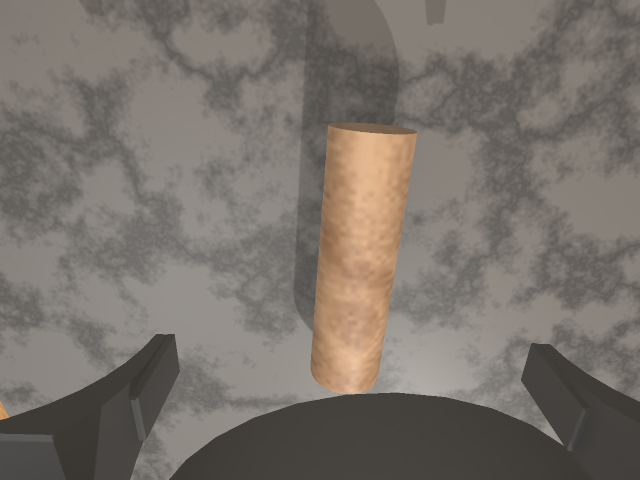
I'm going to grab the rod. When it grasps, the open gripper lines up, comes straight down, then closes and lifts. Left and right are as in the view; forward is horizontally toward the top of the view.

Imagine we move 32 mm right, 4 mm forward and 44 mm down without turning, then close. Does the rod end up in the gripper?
Yes.

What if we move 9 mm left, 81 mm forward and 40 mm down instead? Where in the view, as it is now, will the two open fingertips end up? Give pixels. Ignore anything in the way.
[157, 39] and [485, 48]

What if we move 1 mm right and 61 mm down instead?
[231, 258] and [458, 264]

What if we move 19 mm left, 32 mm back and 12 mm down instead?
[148, 404] and [433, 411]
